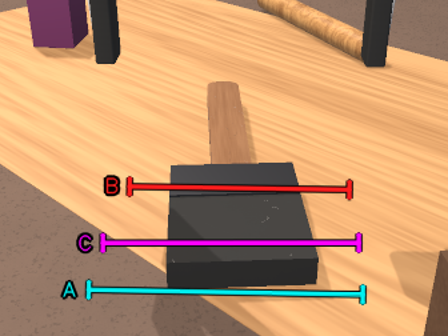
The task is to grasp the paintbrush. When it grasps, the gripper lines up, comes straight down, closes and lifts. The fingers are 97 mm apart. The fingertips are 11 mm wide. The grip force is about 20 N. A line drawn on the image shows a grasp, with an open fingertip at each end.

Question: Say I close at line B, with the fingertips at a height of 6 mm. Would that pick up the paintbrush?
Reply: Yes
